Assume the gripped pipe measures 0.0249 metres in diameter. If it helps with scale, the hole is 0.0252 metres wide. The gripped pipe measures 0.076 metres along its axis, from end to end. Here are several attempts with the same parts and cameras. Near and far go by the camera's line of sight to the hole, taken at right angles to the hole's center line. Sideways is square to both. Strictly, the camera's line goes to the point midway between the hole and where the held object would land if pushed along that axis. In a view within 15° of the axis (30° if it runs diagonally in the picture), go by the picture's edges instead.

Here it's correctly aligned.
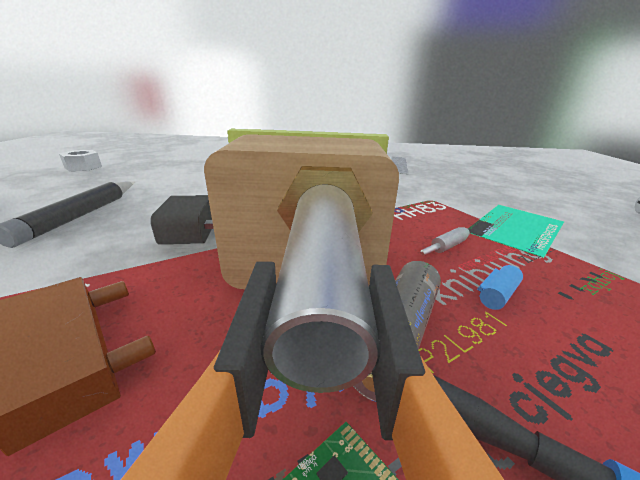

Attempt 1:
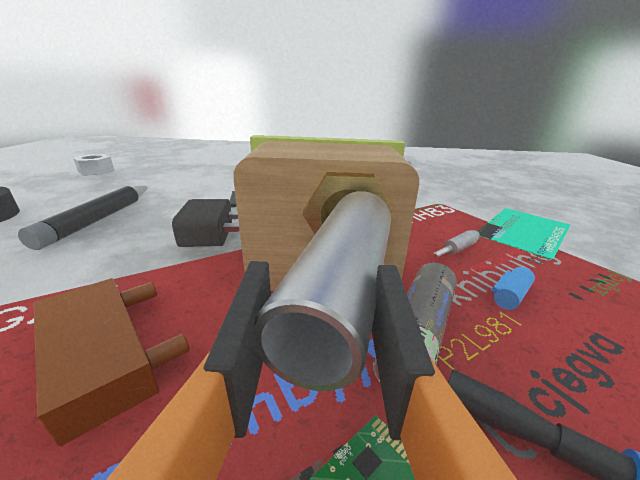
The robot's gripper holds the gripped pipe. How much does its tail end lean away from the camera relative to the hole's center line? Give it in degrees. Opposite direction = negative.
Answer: -5

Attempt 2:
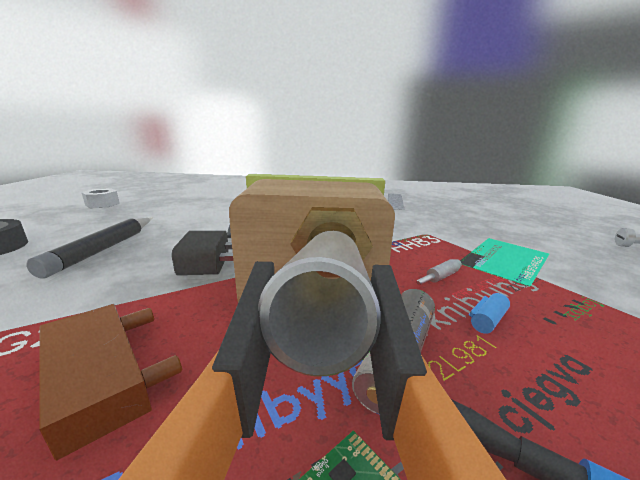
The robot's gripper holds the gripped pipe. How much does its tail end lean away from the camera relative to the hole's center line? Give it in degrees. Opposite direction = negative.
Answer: -16

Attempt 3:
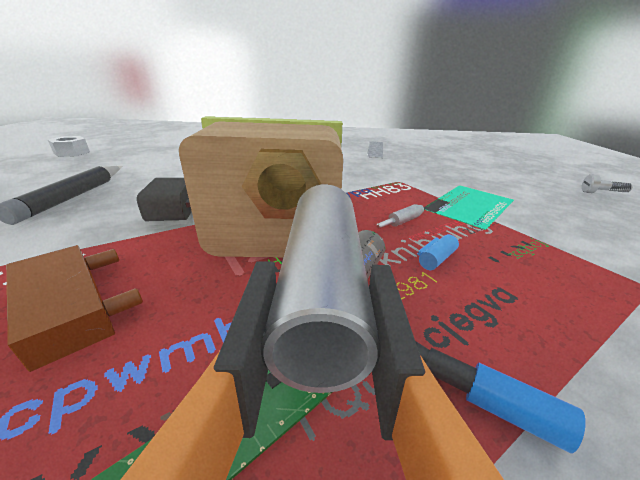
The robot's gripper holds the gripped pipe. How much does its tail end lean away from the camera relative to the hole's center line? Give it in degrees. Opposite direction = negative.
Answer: -2

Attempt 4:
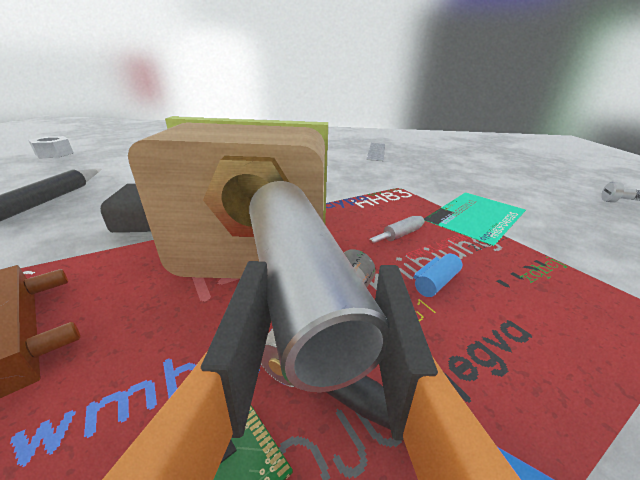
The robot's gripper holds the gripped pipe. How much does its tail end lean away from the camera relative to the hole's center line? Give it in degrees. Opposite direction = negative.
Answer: -9

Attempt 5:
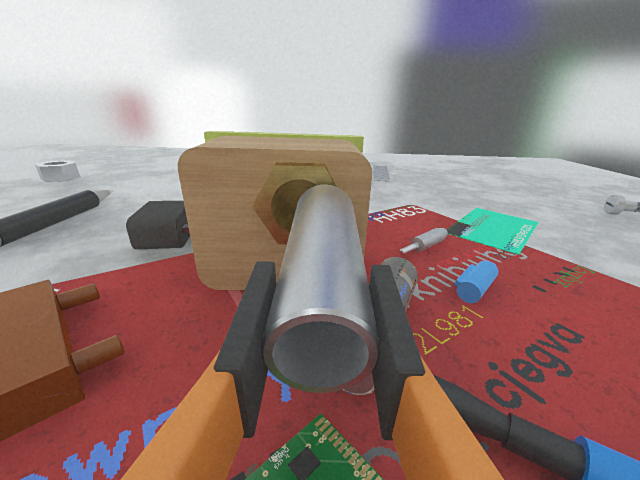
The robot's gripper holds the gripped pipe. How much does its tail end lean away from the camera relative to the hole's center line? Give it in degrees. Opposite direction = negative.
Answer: +3

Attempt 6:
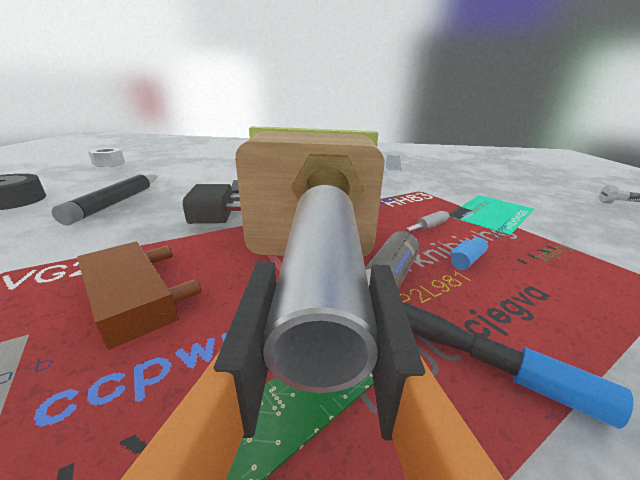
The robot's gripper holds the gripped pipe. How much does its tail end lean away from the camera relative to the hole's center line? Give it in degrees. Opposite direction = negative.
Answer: 0

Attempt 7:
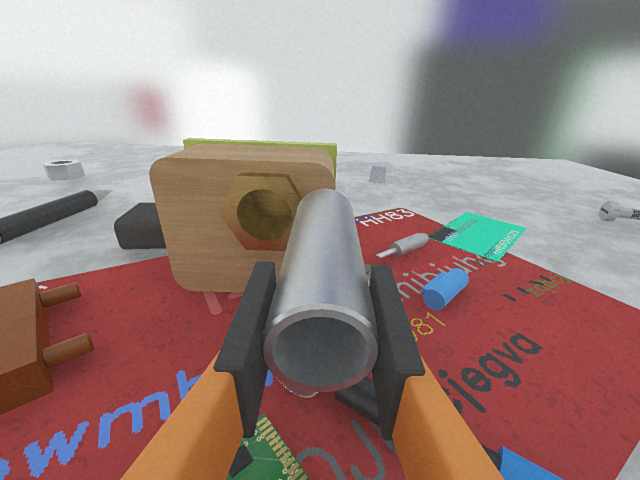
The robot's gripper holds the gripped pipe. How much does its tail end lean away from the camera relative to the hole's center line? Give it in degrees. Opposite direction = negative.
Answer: 0
